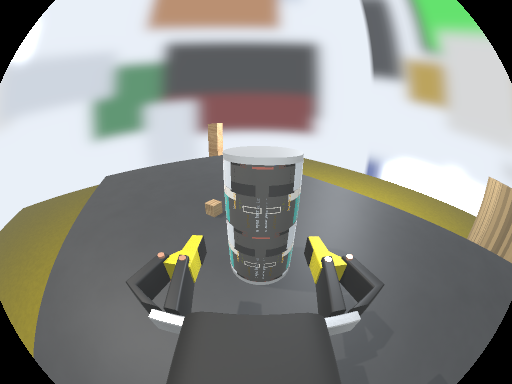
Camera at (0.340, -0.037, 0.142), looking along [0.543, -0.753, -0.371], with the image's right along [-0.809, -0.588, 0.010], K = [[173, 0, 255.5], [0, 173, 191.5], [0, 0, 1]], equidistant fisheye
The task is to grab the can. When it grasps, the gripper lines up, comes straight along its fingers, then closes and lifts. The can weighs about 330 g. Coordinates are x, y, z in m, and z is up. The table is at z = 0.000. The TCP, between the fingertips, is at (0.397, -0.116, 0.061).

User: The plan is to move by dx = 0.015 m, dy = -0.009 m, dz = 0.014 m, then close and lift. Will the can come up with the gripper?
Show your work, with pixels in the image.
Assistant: Open fingertips: (199, 216) and (294, 218)
Their height above the table: 0.075 m
Way in: clear.
The fingers overlap it by 0.005 m from their tips.
They only catch its edge, so the first finger pushes it aside.
Answer: No.

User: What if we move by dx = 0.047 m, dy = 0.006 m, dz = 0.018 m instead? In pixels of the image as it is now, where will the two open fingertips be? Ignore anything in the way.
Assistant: (164, 206) and (249, 209)

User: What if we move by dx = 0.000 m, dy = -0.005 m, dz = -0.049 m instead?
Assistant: (218, 281) and (298, 281)
